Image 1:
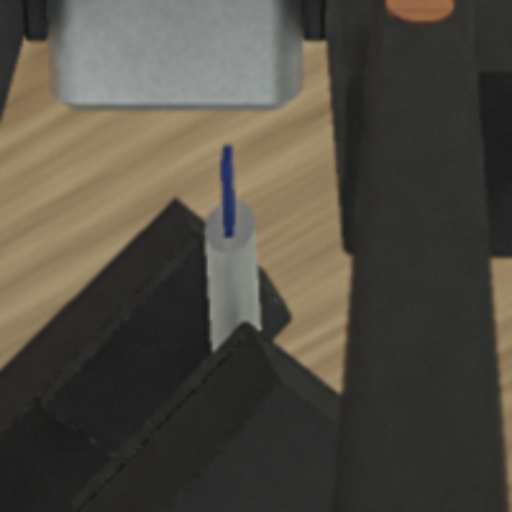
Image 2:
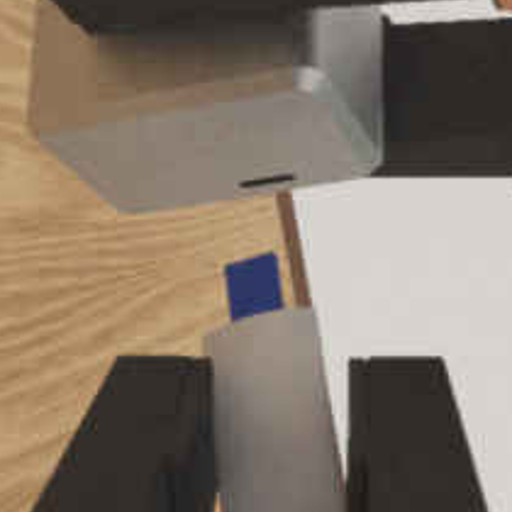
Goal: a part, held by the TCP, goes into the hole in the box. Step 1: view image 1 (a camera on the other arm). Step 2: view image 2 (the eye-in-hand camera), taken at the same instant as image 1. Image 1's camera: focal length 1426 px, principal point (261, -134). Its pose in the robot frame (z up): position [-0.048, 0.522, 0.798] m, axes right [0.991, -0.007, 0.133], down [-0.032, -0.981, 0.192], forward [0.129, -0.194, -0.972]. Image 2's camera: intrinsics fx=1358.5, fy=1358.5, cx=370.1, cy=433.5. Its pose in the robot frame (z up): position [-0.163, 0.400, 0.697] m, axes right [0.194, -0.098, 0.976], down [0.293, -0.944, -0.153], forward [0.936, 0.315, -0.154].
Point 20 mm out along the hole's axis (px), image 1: (254, 238)
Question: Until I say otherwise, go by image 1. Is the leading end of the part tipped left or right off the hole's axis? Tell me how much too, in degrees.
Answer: Left, 3°
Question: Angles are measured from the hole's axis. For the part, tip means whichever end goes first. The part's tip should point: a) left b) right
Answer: b
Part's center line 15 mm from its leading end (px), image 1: (234, 294)
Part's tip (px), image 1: (226, 154)
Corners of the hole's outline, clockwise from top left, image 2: (238, 182), (291, 173), (296, 179), (243, 188)
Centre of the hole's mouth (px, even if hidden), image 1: (254, 58)
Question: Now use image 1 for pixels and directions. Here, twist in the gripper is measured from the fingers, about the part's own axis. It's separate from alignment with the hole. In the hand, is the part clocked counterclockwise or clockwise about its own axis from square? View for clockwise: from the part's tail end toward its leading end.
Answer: Counterclockwise
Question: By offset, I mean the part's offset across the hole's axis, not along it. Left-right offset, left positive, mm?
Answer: 3 mm
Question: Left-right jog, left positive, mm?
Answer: -3 mm
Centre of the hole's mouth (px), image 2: (267, 181)
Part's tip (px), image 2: (250, 259)
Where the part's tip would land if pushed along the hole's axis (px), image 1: (225, 55)
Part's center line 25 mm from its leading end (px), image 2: (278, 481)
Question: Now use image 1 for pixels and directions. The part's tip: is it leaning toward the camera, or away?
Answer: away
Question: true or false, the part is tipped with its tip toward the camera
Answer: false
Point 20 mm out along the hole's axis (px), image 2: (263, 348)
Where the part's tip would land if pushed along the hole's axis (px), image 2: (252, 170)
